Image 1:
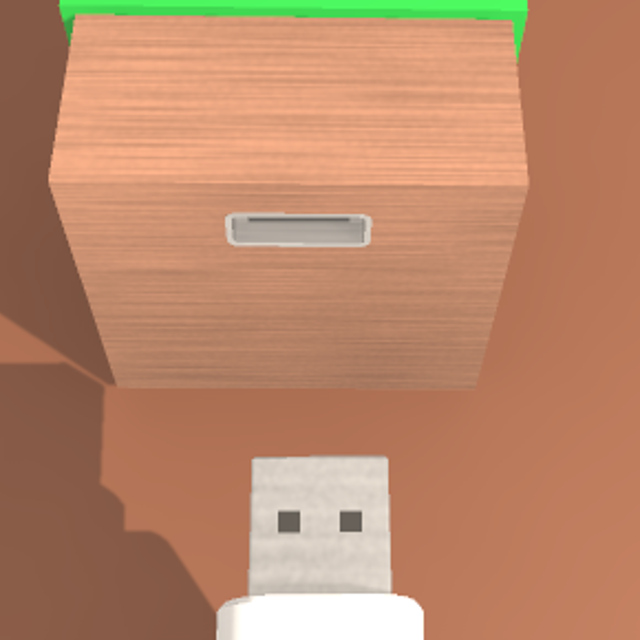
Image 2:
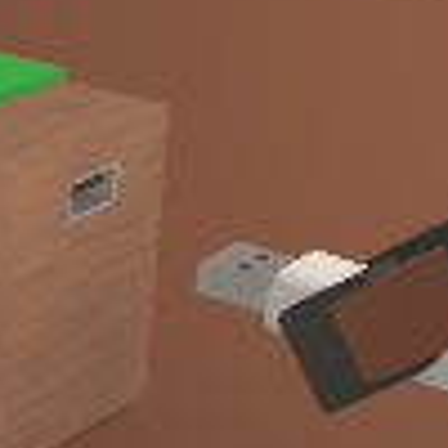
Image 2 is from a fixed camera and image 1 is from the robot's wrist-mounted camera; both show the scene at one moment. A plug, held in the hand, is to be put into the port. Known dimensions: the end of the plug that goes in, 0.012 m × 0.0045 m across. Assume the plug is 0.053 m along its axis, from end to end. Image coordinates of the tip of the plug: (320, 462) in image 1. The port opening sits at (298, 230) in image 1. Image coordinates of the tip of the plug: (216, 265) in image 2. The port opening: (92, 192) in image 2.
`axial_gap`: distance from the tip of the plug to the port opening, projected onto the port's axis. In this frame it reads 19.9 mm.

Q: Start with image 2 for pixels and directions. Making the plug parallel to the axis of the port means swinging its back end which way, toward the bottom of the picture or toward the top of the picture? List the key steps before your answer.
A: Tip at (216, 265)
10 mm back along its center line: (278, 285)
If it were straight, that would be at (278, 281)
The difference has a component of 3.7 px toward the bottom of the picture
At about 7.11 px/mm, that's 3.7 / 7.11 = 0.5 mm
Its back end leans asin(0.5 / 10) = 3° that way, so its tip points toward the top of the picture
Final answer: Up
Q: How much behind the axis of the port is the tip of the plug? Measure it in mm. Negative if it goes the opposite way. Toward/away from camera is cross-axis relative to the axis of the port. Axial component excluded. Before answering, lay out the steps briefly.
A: Image 2: tip at (216, 265), port at (92, 192)
Image 1: tip at (320, 462), port at (298, 230)
Let g be the gap along the axis, d the offset away from image 2's camera, and s the offset downward in image 2
s ≈ 5.5 mm
In image 2 it looks 19.7 mm out along the axis: 0.88 g + 0.48 d = 19.7
In image 1 it looks 2.4 mm across the axis (right is positive): 0.94 d - 0.35 s = 2.4
Solving: g = 19.9 mm, d = 4.6 mm
Final answer: 4.6
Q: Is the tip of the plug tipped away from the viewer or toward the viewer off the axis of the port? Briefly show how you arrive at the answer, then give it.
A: If it were straight, the plug would be seen about 64° from end-on
It's seen about 66° from end-on
Its back end leans 66 - 64 = 2° away from the viewer, so its tip points toward the viewer
Final answer: Toward
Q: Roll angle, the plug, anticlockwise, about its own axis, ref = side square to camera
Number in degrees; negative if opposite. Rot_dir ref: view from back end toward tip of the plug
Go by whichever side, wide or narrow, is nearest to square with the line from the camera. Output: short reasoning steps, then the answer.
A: Across its tip, its midline runs from (214, 279) to (218, 250)
Square to the camera, that would run from (211, 280) to (221, 250)
So it's rolled about 24° anticlockwise
Final answer: 24
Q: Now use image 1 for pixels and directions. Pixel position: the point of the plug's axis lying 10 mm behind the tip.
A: (320, 579)
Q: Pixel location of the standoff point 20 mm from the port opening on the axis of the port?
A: (293, 435)
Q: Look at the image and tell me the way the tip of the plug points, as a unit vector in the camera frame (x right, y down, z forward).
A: [-0.02, -0.85, 0.53]
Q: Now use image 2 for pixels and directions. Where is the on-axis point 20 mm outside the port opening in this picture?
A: (213, 223)
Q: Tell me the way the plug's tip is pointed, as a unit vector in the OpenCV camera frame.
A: [-0.90, -0.25, 0.36]
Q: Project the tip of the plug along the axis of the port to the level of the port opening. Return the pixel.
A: (97, 233)
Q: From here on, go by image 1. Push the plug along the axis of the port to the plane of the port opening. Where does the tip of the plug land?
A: (322, 265)
